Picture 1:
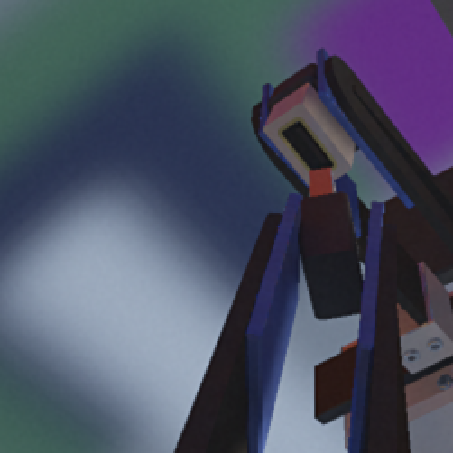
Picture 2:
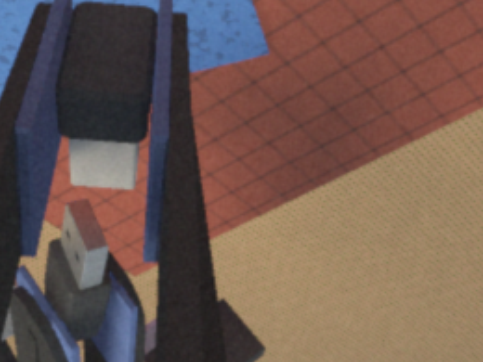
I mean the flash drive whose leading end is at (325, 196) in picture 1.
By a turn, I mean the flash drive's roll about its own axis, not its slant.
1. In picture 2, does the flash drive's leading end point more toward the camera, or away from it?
toward

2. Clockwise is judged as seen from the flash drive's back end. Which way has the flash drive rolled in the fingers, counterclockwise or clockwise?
counterclockwise

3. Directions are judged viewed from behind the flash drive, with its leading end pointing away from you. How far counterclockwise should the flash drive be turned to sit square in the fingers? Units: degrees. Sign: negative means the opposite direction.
-13

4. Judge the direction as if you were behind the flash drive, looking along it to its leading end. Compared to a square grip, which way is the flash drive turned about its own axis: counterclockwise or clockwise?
counterclockwise
